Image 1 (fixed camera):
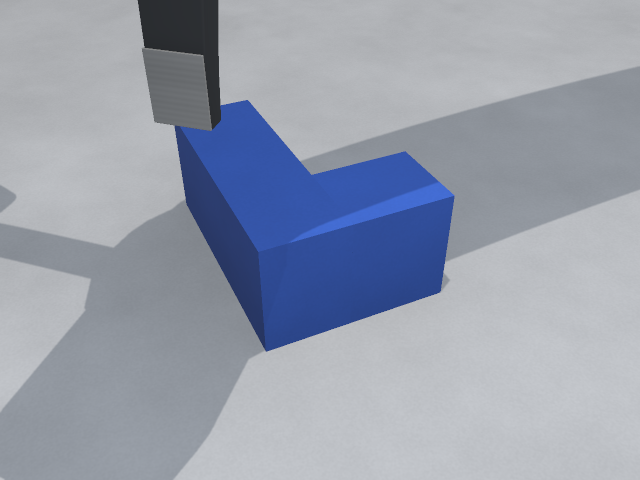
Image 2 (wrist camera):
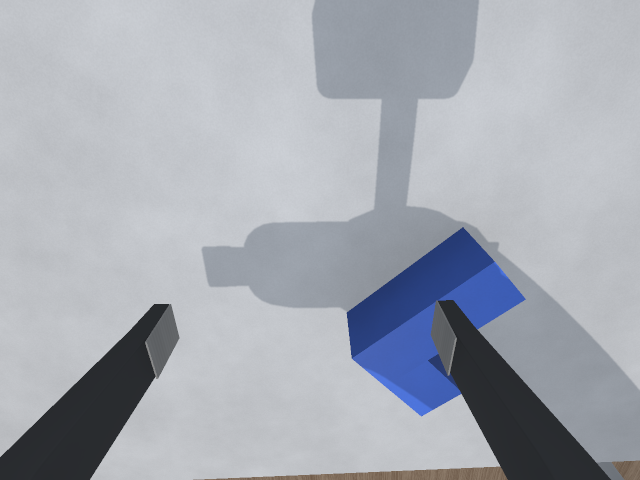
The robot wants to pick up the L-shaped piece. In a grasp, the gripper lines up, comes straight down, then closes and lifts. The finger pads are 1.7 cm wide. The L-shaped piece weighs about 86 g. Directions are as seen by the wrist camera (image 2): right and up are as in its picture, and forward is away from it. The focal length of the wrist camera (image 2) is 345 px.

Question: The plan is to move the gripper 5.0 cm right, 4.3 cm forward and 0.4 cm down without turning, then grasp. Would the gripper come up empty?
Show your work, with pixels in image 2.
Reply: Open fingertips: (304, 310) and (502, 308)
Their height above the table: 1.1 cm
Way in: clear.
The fingers overlap it by 2.4 cm from their tips.
Width at the pads: 5.4 cm
Once gripped, the pads press on it about 5° from head-on.
Weight: about 86 g
Center of mass: (421, 323), 0.8 cm horizontally from the middle of where it's gripped
The pads can hold that.
Answer: No

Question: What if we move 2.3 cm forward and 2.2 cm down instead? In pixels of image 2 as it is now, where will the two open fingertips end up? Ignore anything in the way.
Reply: (196, 356) and (416, 353)

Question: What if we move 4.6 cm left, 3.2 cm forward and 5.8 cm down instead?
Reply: (109, 424) and (317, 422)

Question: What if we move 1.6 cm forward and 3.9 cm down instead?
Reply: (190, 400) and (421, 397)

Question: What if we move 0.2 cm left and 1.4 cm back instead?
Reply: (153, 330) and (440, 326)

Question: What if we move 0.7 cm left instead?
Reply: (158, 321) and (415, 318)

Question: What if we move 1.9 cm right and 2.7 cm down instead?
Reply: (223, 387) and (480, 384)

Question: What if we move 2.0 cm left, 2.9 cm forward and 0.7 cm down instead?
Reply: (159, 321) and (372, 319)
